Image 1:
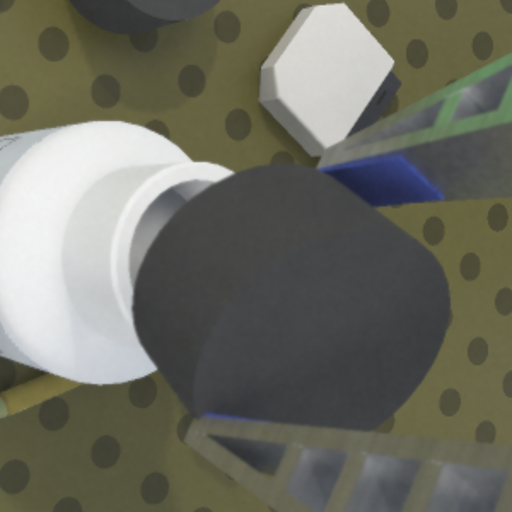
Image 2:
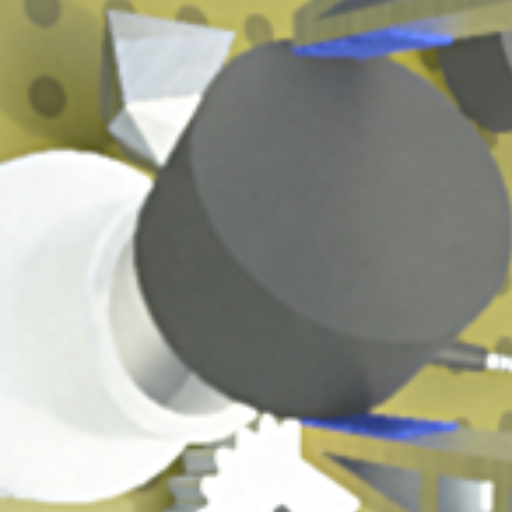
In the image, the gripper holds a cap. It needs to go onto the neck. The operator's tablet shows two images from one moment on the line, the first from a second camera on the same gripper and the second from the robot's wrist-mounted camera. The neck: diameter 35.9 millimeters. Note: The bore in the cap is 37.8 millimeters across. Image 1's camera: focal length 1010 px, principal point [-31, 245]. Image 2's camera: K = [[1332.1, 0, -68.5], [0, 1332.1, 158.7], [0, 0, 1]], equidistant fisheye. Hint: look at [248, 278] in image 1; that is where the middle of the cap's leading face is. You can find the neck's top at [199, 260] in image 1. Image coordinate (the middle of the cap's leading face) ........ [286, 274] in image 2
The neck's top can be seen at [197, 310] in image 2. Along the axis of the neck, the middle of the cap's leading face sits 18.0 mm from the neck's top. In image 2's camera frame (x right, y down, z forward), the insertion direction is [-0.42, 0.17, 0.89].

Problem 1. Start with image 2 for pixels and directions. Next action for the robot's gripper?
Swing the cap's back end 25° down in the image and 11° away from the camera, pivoting on its leading end. Shift the cap 3 mm down in the image and 1 mm towards the camera. Then slide it straight on.
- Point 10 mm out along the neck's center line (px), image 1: [233, 263]
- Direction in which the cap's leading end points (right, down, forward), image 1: [-0.27, -0.48, 0.83]
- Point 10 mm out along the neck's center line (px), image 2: [242, 305]
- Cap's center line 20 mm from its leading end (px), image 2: [352, 189]
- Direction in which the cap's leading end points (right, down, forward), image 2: [-0.17, 0.56, 0.81]
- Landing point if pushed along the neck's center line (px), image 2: [202, 287]
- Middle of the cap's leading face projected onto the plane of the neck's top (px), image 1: [185, 271]
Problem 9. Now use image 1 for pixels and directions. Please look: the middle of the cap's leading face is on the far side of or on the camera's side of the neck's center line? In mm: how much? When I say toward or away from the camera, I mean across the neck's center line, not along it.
Camera's side, 3 mm
